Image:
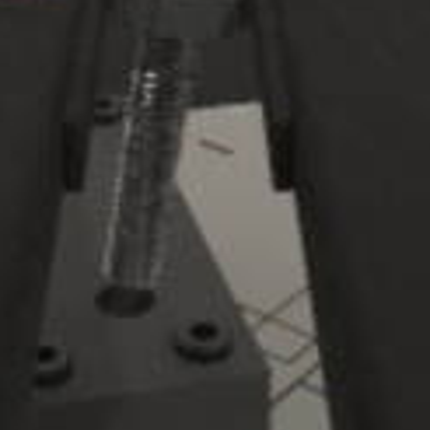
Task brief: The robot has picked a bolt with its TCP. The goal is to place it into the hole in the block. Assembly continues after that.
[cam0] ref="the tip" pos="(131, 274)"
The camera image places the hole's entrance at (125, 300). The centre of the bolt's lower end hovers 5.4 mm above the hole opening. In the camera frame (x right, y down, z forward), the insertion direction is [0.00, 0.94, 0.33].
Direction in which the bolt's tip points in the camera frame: [-0.15, 0.94, 0.31]
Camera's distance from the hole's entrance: 16.6 cm
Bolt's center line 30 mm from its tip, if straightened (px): (128, 3)
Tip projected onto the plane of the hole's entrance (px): (131, 319)
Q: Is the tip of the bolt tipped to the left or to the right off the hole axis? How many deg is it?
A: Left, 9°
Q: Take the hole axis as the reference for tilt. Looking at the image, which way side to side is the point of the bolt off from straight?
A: Left
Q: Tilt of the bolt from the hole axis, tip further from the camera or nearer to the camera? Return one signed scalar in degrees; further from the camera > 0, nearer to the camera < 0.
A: -1
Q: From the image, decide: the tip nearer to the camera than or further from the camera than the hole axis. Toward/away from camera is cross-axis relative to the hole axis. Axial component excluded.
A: Nearer
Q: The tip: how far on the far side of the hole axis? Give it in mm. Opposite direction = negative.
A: -3.7
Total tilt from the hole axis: 9°
